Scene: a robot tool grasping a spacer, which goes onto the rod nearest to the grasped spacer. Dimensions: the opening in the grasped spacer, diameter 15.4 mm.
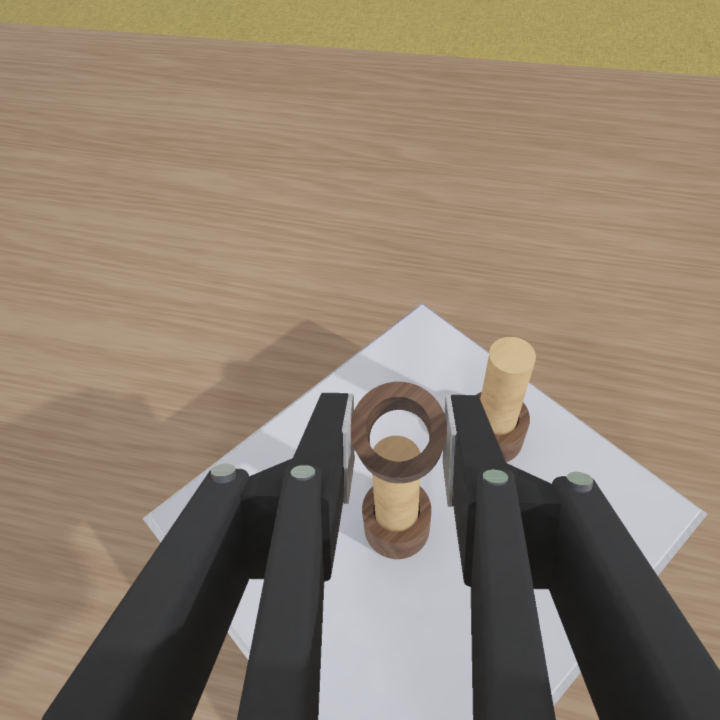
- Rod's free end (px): [396, 457]
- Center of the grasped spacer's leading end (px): [399, 439]
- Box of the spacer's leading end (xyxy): [355, 396, 443, 483]
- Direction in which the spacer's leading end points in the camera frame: [0.08, 0.28, 0.96]
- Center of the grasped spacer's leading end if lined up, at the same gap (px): [395, 432]
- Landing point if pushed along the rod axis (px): [399, 463]
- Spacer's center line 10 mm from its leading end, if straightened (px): [399, 419]

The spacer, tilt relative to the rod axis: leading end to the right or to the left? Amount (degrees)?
1° right

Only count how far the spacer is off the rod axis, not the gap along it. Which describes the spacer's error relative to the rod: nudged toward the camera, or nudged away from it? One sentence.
It's nudged toward the camera.

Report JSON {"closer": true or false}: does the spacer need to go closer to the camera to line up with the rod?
{"closer": false}

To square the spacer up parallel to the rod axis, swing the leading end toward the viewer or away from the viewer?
Toward
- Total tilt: 20°
